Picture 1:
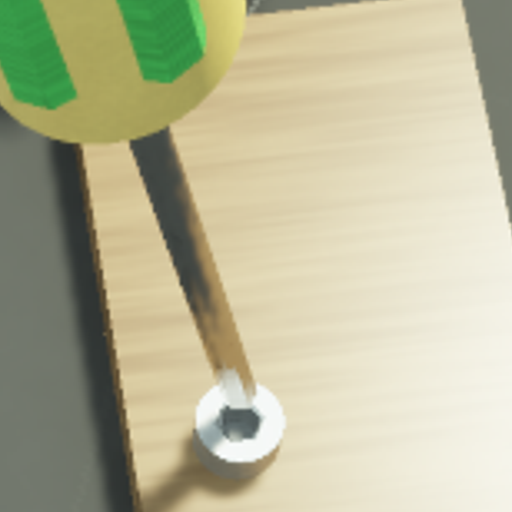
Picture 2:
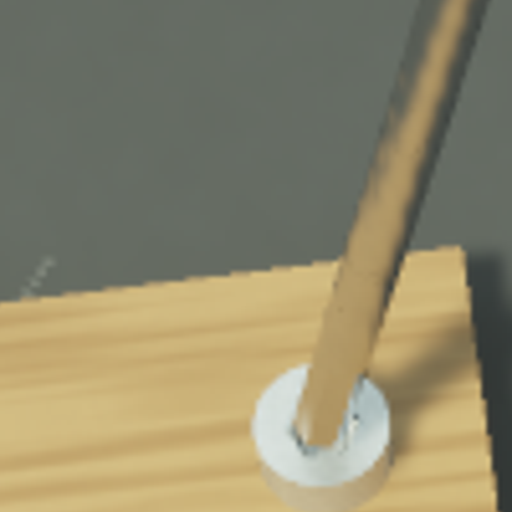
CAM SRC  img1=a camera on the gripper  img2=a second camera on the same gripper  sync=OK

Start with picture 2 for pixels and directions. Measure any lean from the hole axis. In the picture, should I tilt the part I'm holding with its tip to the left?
No

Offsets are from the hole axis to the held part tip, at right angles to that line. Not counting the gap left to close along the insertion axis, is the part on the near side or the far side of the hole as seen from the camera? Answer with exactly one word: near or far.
near

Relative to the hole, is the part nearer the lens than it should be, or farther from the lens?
Nearer

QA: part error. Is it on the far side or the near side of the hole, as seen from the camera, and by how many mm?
Near side, 1 mm
